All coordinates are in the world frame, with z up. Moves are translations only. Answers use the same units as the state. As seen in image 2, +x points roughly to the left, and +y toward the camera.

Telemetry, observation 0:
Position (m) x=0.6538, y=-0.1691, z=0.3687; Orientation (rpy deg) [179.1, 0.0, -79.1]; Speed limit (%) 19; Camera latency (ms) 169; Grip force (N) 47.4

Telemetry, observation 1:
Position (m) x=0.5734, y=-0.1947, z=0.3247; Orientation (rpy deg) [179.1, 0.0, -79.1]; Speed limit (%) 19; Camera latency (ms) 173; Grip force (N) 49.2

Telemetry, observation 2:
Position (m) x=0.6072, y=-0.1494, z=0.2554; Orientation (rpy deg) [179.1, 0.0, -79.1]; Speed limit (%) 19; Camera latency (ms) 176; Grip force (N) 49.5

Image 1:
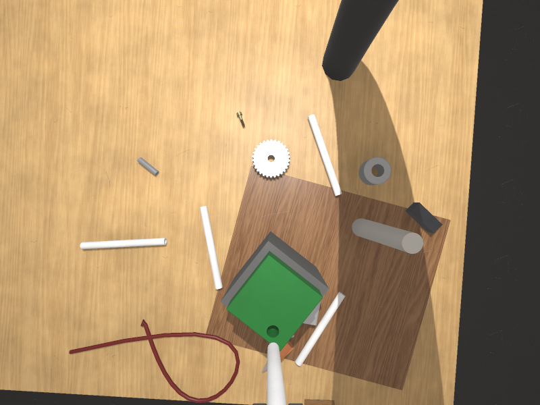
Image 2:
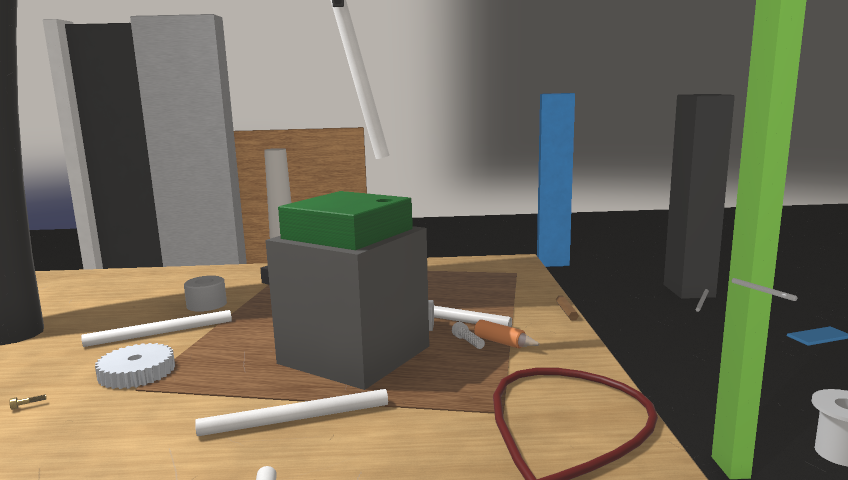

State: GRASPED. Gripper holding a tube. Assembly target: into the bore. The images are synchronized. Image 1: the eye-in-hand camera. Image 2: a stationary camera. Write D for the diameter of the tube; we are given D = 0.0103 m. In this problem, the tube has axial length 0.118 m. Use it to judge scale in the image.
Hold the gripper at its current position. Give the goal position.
x=0.6072, y=-0.1494, z=0.2554
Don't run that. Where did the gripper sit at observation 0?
x=0.6538, y=-0.1691, z=0.3687
